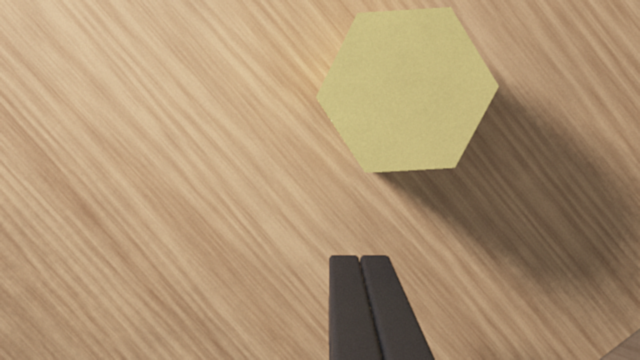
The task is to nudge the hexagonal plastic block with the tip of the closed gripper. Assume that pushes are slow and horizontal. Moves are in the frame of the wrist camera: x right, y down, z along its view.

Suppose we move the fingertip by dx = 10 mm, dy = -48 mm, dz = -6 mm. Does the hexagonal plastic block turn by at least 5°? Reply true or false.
false
